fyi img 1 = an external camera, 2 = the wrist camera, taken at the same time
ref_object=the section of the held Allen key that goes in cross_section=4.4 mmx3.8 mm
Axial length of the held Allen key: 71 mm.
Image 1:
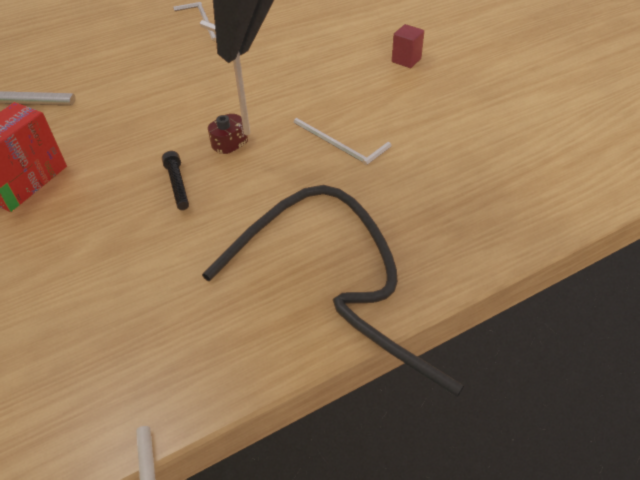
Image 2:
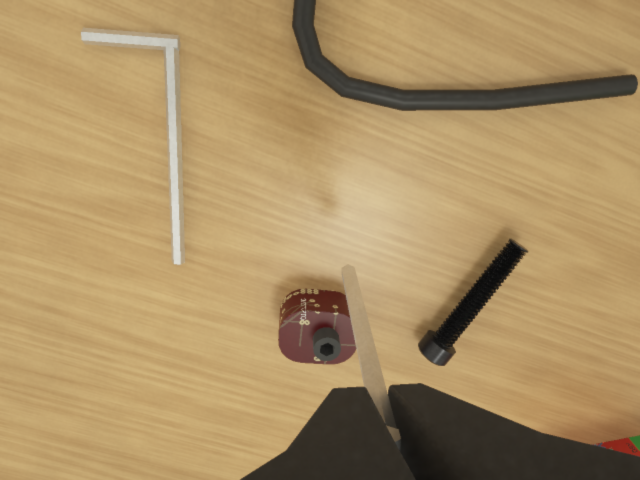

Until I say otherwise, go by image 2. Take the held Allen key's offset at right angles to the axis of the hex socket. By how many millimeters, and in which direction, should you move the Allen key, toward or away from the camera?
29.0 mm away from the camera
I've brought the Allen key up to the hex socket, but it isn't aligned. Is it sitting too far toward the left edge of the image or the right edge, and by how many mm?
The right edge, 10.0 mm
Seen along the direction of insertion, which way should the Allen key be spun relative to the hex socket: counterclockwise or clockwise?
It should be spun clockwise.
